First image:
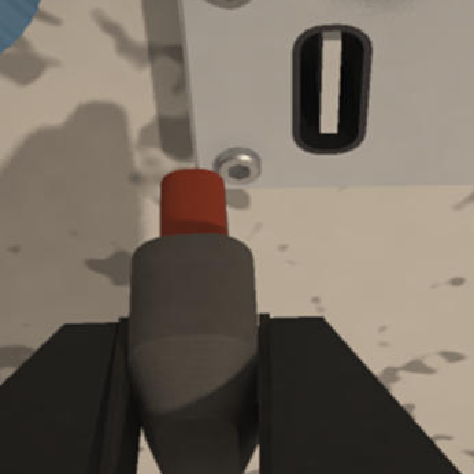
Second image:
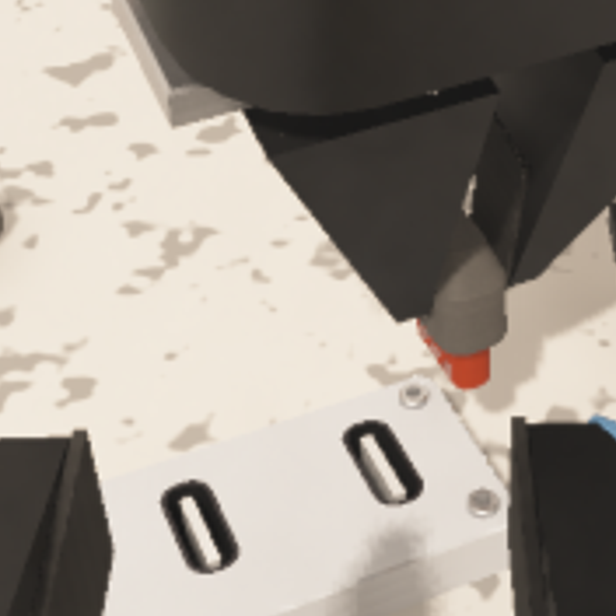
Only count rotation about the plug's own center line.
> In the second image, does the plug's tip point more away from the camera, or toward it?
away
